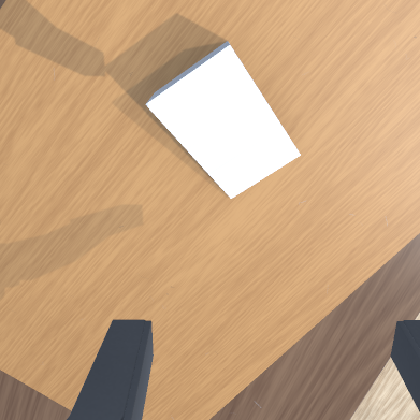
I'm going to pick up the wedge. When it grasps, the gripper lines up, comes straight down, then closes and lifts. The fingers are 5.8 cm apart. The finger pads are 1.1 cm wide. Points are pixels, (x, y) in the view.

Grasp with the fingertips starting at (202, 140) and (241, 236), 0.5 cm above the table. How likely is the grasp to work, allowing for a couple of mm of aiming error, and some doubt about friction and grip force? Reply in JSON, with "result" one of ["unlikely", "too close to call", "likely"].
{"result": "unlikely"}
